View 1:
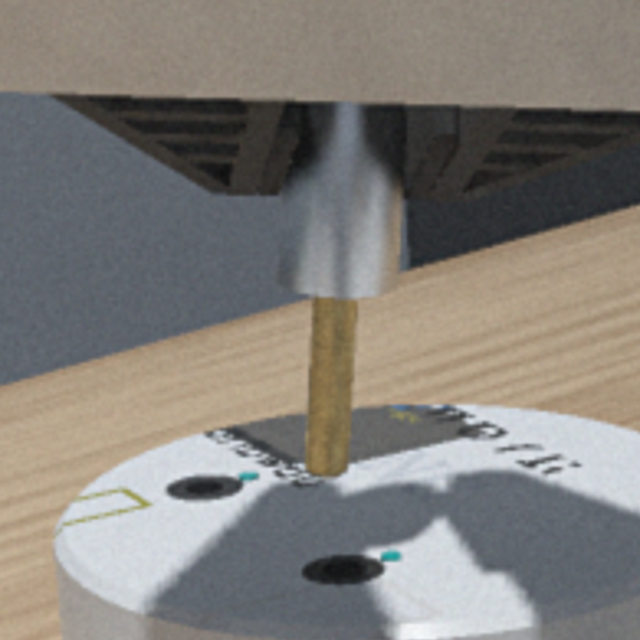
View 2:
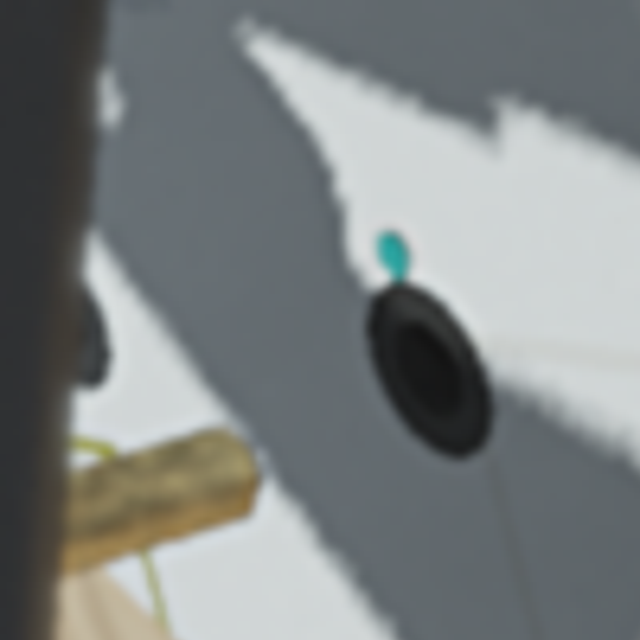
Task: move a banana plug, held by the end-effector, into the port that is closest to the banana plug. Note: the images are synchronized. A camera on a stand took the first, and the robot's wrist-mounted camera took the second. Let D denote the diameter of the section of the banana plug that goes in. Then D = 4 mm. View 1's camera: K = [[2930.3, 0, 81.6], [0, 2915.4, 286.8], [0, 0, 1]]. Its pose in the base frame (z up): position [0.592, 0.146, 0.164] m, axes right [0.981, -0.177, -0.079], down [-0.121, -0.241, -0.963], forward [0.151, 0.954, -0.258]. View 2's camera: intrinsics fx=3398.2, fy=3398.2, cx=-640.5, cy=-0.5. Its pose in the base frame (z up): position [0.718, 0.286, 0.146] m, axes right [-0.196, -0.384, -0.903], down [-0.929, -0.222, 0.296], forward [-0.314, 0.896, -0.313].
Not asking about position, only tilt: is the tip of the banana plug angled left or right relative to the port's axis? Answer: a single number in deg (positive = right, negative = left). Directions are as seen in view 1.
-6

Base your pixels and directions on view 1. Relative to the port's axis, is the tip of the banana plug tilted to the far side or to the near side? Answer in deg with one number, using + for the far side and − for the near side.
0
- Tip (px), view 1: x=326, y=473
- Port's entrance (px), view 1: x=343, y=570
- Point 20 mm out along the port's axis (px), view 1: x=331, y=360
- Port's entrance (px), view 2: x=429, y=369
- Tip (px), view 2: x=239, y=469
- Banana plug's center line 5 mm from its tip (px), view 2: x=135, y=502
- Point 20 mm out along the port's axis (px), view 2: x=11, y=540
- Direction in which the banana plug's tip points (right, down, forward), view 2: [0.91, -0.20, 0.37]
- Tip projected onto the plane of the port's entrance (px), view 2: x=429, y=391
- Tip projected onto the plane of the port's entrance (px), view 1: x=332, y=571
